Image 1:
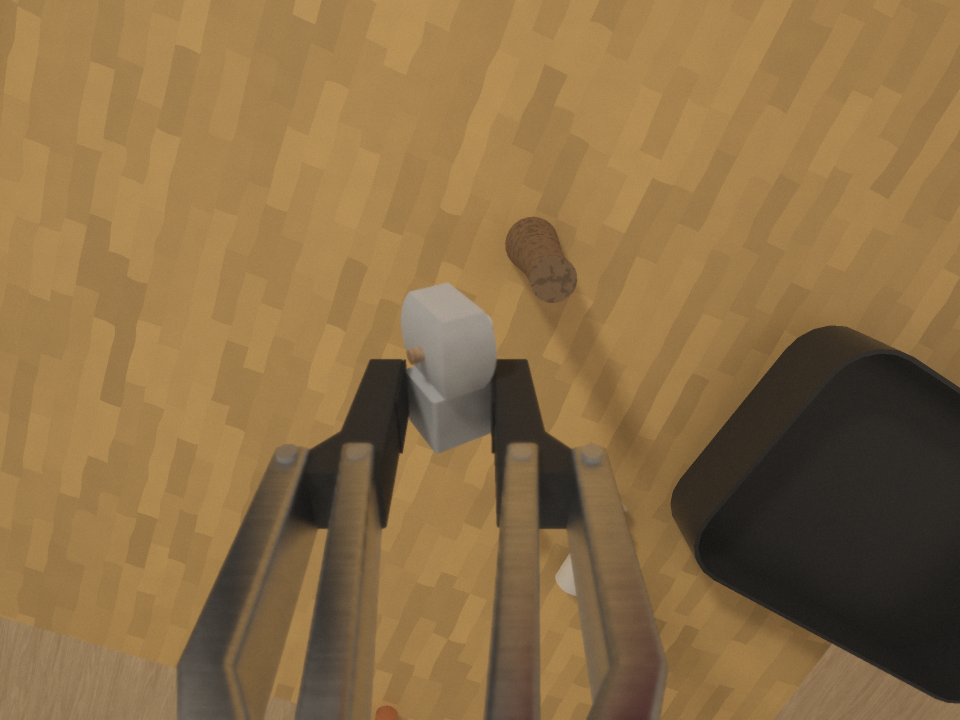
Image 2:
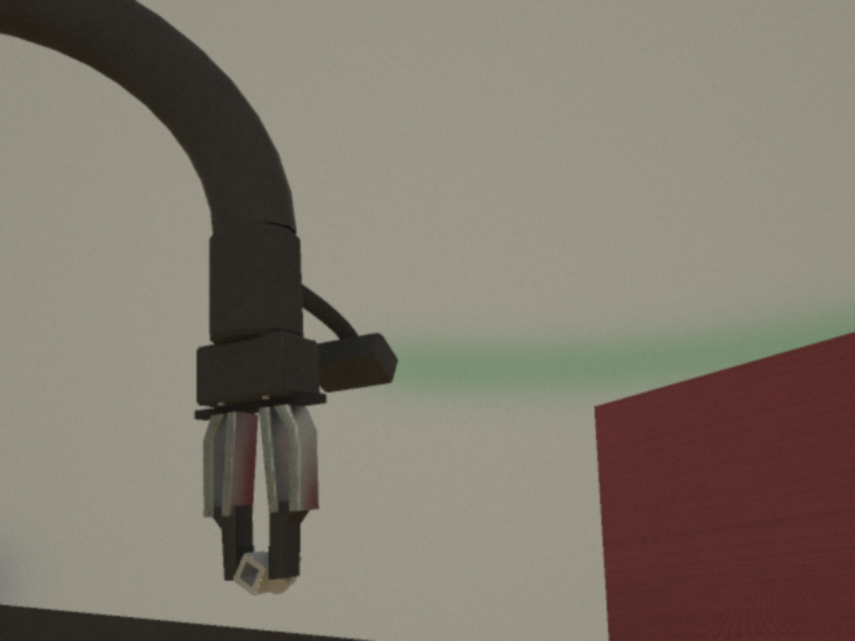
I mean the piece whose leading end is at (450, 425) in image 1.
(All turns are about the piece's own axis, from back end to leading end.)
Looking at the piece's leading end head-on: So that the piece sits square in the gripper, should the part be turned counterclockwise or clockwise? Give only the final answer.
counterclockwise
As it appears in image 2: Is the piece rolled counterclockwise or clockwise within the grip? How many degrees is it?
clockwise, 30°
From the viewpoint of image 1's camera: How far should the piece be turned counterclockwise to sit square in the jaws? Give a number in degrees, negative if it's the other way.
-30
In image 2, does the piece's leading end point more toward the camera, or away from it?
toward
